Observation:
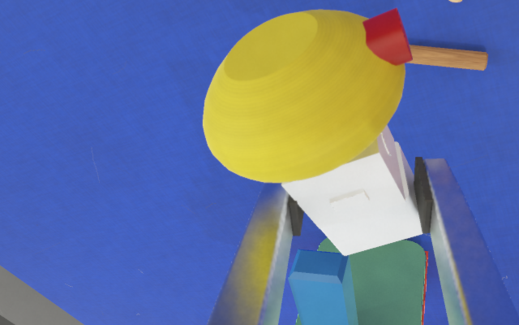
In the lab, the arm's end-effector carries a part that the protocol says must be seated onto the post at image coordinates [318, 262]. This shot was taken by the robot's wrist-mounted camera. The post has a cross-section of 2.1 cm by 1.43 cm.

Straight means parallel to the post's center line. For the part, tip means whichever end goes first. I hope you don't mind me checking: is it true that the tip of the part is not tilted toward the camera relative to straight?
Yes
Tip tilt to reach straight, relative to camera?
7.1° toward the camera.
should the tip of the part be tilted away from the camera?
no
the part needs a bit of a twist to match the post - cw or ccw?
cw
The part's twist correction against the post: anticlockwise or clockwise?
The twist correction is clockwise.
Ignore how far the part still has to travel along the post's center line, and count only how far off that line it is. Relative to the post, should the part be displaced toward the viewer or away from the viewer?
Away from the viewer
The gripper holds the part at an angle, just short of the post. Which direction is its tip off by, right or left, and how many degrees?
Right, 18.7 degrees
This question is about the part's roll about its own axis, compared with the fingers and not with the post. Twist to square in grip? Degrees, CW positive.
+4.4°
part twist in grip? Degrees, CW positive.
-4.4°
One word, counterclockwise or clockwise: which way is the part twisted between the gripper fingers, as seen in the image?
counterclockwise
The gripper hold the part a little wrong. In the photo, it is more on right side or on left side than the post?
Right side
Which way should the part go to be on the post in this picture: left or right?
left
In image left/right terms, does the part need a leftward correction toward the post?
Yes
